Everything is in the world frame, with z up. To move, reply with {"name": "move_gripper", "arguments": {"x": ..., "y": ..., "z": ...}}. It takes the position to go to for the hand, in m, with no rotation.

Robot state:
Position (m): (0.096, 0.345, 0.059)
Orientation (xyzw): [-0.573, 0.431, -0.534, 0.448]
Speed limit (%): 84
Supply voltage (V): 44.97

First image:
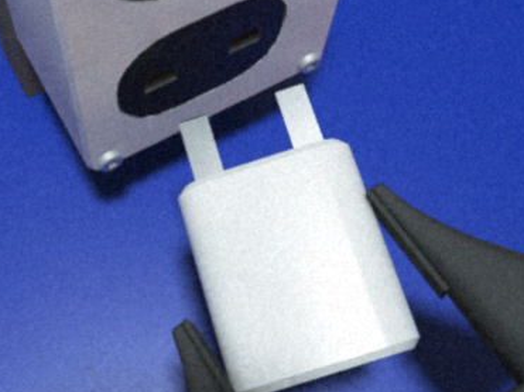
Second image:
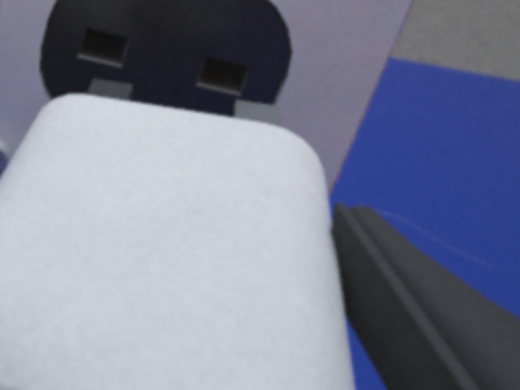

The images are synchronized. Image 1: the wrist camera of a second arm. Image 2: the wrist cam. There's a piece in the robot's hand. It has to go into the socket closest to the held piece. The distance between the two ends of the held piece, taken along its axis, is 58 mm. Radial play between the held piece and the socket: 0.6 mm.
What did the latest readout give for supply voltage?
44.97 V
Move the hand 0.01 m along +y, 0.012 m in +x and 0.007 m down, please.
{"name": "move_gripper", "arguments": {"x": 0.108, "y": 0.355, "z": 0.052}}
